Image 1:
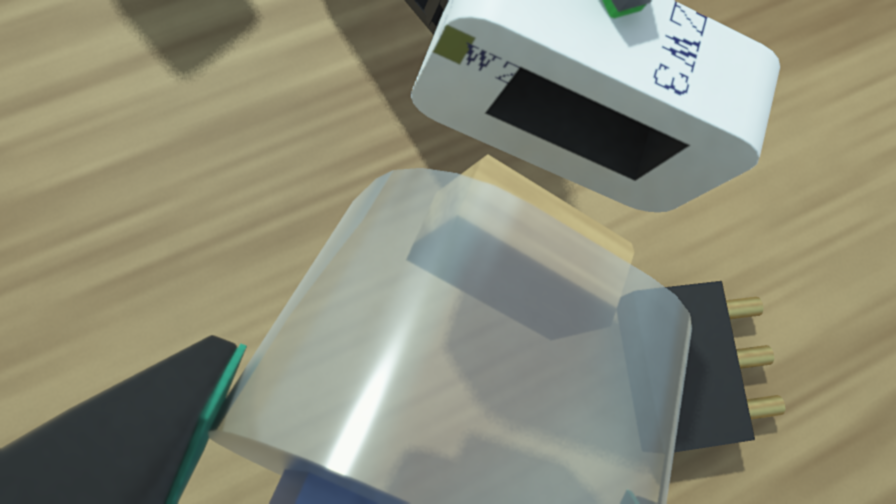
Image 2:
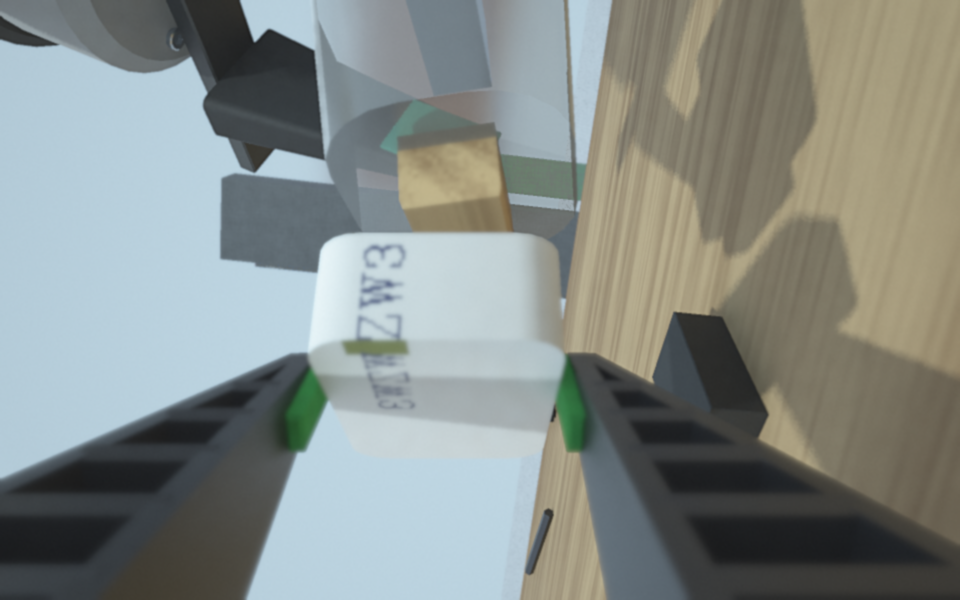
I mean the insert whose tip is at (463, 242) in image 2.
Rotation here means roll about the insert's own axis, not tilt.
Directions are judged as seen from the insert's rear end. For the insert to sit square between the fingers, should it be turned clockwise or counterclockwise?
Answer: Counterclockwise

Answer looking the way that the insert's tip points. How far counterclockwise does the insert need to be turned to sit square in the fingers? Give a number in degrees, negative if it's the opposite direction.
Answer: 8

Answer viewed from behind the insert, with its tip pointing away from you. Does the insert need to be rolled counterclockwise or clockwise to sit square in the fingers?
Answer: Counterclockwise
